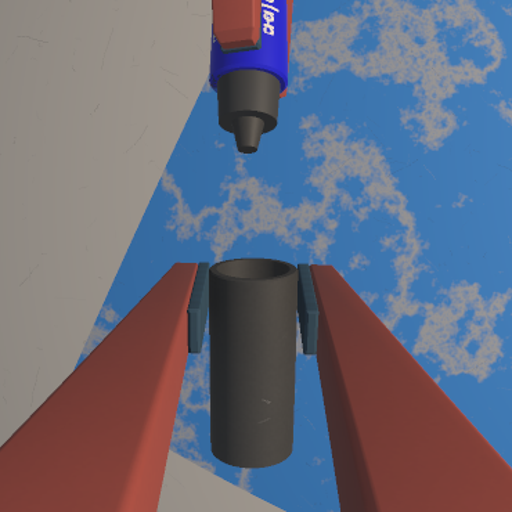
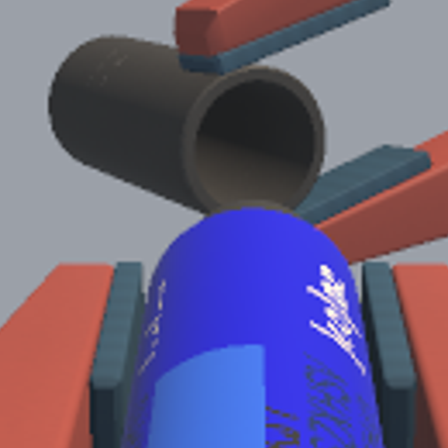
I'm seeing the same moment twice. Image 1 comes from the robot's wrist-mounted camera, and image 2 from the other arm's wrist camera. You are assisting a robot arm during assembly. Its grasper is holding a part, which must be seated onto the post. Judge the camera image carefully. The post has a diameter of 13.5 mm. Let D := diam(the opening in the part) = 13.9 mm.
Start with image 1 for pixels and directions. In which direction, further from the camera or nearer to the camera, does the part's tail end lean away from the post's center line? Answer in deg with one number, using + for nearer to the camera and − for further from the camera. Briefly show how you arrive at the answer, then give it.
If it were straight, the part would be seen about 77° from end-on
It's seen about 105° from end-on
Its tail end leans 105 - 77 = 28° further from the camera, so its leading end points nearer to the camera
=> -28

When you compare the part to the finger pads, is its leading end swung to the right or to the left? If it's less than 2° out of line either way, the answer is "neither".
neither

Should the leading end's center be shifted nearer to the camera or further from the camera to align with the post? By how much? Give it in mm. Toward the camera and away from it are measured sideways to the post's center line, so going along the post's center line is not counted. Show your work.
Image 1: leading end at (253, 268), post at (247, 149)
Image 2: leading end at (255, 147), post at (252, 243)
Let g be the gap along the axis, d the offset away from image 1's camera, and s the offset to the right in image 1
s ≈ 1.6 mm
In image 1 it looks 22.4 mm out along the axis: 0.92 g + 0.39 d = 22.4
In image 2 it looks 0.4 mm across the axis (right is positive): -0.96 d - 0.26 s = 0.4
Solving: g = 24.7 mm, d = -0.8 mm
=> 0.8 mm further

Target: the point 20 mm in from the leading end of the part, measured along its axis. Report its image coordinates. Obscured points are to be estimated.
(252, 365)

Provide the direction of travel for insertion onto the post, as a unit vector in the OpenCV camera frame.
[0.02, -0.91, 0.41]

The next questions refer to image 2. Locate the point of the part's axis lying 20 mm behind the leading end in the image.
(175, 122)

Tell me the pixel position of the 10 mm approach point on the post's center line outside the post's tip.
(252, 208)

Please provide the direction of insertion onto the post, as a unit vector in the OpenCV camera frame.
[0.00, 0.15, -0.99]

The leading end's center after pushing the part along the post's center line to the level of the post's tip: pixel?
(256, 225)

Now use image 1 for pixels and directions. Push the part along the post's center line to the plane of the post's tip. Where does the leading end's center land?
(255, 148)

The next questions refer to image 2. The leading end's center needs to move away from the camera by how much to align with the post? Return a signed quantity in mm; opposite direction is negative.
+1.7

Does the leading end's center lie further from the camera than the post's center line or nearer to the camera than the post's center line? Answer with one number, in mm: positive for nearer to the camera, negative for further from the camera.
+1.7
